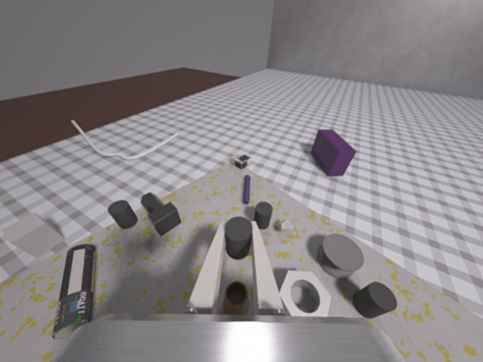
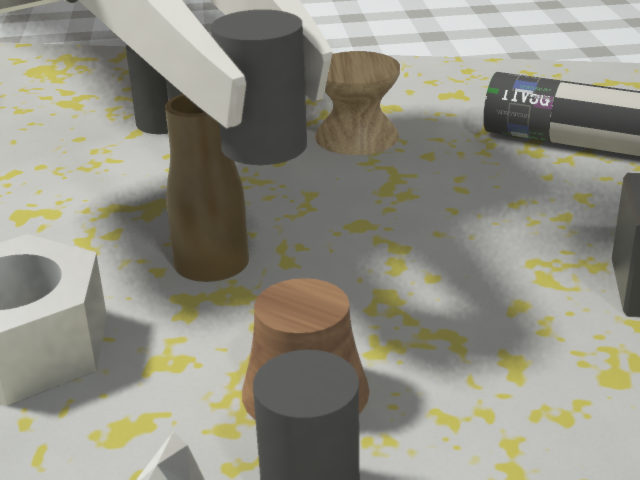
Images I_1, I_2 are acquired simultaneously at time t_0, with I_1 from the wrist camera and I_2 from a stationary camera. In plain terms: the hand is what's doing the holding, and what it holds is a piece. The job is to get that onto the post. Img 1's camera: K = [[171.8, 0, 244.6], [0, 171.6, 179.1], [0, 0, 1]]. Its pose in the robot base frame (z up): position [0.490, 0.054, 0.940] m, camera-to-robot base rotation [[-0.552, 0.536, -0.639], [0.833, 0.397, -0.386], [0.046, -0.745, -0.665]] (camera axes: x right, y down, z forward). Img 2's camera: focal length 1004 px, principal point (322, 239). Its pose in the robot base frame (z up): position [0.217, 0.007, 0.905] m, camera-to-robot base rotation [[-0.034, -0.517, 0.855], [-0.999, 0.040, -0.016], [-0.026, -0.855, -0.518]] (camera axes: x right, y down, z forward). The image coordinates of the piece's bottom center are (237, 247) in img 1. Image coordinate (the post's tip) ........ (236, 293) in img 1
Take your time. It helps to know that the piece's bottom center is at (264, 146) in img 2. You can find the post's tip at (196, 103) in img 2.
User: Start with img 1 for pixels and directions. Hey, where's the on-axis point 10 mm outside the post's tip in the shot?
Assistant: (236, 289)
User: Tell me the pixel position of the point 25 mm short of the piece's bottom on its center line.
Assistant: (238, 231)
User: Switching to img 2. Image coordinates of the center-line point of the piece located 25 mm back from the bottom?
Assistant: (258, 45)
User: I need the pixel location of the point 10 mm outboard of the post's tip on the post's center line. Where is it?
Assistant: (192, 66)
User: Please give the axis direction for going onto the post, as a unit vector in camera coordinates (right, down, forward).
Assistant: [0.03, 0.86, 0.52]
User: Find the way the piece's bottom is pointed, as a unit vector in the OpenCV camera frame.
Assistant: [0.03, 0.86, 0.52]
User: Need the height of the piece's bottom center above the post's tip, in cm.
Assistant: 0.0 cm
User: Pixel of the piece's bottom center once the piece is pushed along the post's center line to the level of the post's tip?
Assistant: (264, 146)
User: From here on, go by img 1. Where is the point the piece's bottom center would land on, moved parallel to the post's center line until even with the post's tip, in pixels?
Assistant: (237, 248)
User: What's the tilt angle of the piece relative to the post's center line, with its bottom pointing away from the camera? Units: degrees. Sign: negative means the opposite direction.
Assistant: 0.0
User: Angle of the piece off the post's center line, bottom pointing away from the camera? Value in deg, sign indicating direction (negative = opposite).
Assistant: 0.0
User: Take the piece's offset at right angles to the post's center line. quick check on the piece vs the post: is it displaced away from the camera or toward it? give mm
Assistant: away from the camera, 33 mm
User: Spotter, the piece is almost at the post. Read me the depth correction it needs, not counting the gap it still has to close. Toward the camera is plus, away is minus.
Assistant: +33 mm
